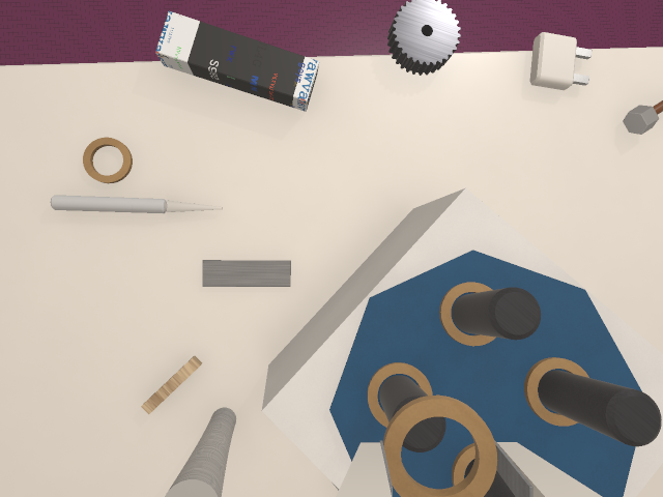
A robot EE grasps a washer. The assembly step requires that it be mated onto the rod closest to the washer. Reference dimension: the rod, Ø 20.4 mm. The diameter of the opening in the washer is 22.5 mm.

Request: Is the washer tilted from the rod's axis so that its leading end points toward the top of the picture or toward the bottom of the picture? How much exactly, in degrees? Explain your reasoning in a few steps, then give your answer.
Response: Leading end at x=437, y=450
10 mm back along its center line: x=444, y=465
If it were straight, that would be at x=445, y=461
The difference has a component of 3.4 px toward the bottom of the picture
At about 3.86 px/mm, that's 3.4 / 3.86 = 0.9 mm
Its rear end leans asin(0.9 / 10) = 5° that way, so its leading end points toward the top of the picture
Answer: 5 degrees up

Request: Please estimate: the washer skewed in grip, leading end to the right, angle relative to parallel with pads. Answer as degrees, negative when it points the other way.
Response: 2
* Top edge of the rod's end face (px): x=419, y=402
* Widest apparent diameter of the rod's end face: 47 px
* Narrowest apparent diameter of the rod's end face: 43 px
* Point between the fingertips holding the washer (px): x=437, y=452
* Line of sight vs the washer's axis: 23 degrees
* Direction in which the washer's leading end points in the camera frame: [0.06, 0.07, 1.00]
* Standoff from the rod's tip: 30.7 mm
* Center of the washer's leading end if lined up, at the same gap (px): x=437, y=451
